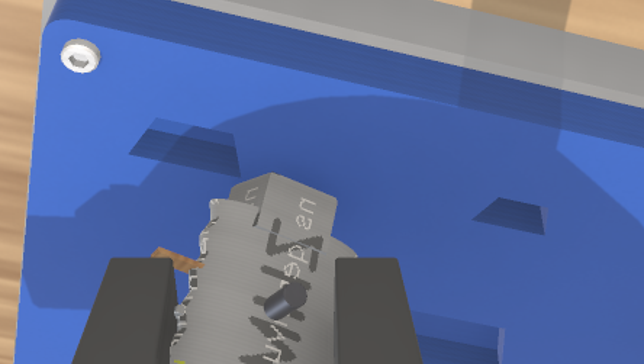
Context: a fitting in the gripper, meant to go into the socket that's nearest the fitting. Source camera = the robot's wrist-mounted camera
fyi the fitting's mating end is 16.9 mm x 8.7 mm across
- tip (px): x=293, y=194
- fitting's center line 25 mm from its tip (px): x=253, y=359
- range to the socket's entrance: 14.0 cm
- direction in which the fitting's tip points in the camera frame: [0.20, -0.77, 0.61]
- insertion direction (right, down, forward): [0.06, -0.63, 0.78]
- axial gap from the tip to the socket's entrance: 1.5 mm
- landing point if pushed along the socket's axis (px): x=294, y=186

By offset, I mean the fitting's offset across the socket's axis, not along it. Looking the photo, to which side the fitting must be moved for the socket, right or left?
Left

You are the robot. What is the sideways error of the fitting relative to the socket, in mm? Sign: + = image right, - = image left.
+16.3 mm

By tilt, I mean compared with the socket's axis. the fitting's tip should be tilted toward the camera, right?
no

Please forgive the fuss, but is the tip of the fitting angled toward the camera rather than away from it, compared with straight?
Yes

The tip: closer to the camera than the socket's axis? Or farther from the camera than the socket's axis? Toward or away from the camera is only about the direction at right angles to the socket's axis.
farther

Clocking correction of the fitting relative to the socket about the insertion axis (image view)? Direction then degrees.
CCW 13 deg

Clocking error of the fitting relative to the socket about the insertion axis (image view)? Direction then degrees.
CW 13 deg

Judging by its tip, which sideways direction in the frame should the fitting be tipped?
Left

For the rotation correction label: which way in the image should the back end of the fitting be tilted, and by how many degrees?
Right, 7°
